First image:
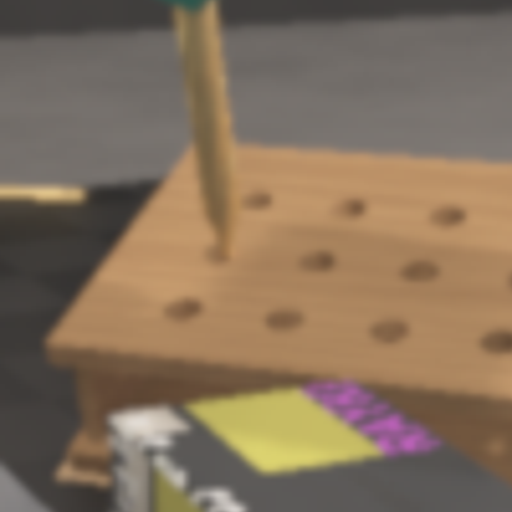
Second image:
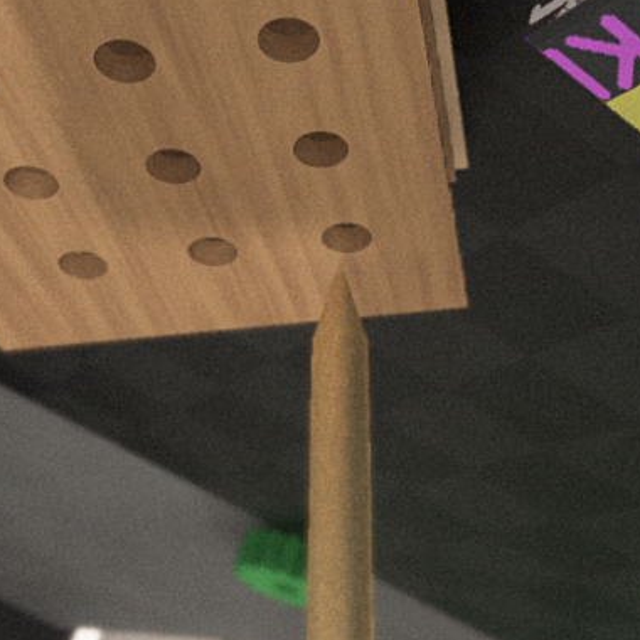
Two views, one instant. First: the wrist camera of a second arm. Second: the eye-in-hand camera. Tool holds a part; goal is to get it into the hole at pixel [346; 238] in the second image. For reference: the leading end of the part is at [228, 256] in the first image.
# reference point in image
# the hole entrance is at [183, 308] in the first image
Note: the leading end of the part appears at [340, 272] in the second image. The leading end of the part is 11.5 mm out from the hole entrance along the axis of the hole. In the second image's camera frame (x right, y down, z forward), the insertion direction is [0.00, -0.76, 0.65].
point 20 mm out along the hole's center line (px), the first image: [167, 201]
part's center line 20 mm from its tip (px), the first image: [212, 143]
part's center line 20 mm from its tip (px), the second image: [340, 442]
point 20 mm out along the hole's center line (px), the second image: [347, 383]
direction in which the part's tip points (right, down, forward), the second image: [0.00, -0.76, 0.65]
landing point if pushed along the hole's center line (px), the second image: [340, 191]
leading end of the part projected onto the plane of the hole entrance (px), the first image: [236, 317]

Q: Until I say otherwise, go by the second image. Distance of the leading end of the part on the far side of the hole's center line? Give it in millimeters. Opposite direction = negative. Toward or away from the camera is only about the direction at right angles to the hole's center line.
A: -9
